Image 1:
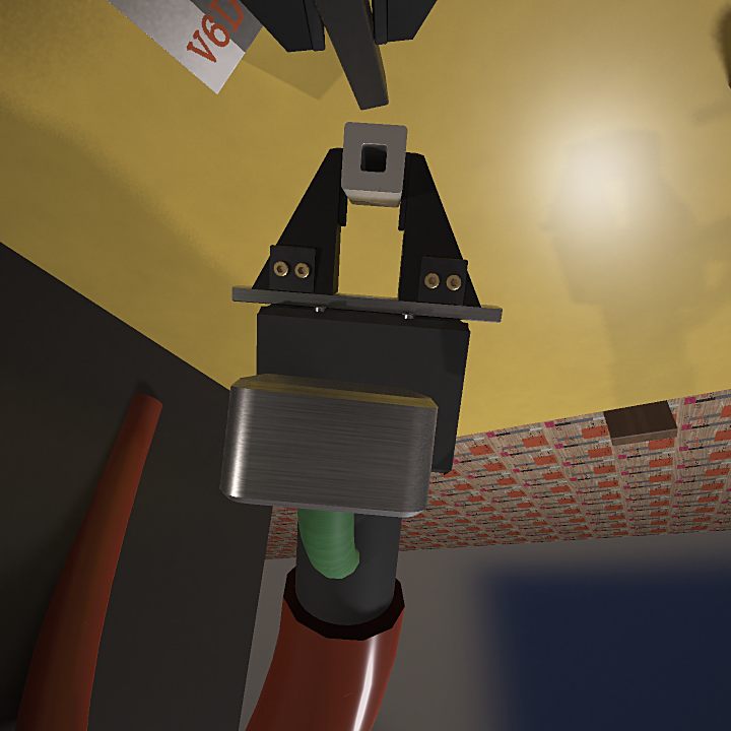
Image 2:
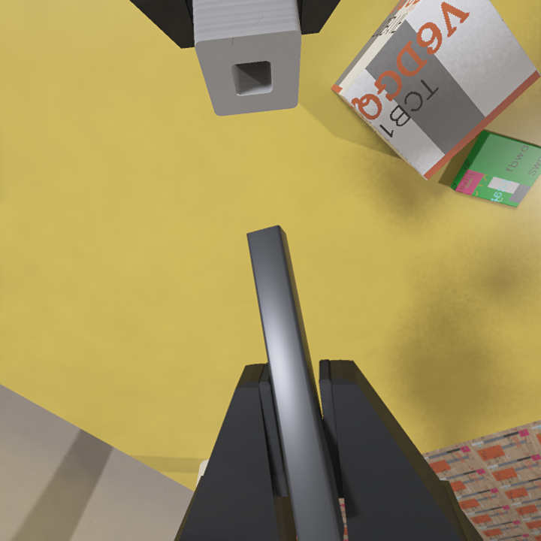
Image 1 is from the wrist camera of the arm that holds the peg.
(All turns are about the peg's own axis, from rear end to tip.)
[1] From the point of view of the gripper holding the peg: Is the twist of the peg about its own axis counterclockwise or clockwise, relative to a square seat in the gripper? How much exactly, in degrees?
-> 4° counterclockwise
